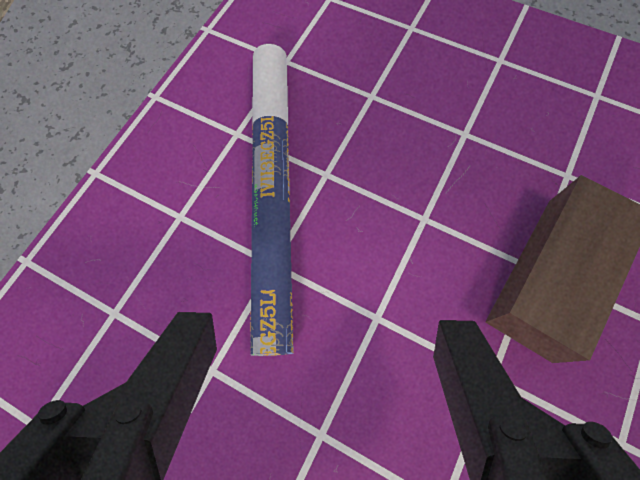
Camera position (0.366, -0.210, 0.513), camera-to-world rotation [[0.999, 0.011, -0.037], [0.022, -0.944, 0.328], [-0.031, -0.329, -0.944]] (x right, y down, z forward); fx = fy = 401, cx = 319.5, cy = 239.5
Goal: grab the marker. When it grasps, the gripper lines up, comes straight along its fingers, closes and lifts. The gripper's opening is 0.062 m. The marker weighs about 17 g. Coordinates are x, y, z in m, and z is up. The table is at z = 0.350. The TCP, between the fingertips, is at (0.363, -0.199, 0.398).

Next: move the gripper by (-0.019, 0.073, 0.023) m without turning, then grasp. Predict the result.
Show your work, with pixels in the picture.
Open fingertips: (157, 67) and (370, 68)
Their height above the table: 0.071 m
Way in: clear.
Between the pads: nothing. They close 0.070 m short of it.
Answer: The fingers miss it, and close on air.

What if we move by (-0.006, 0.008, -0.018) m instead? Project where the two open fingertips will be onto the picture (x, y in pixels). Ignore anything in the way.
(214, 314) and (402, 320)
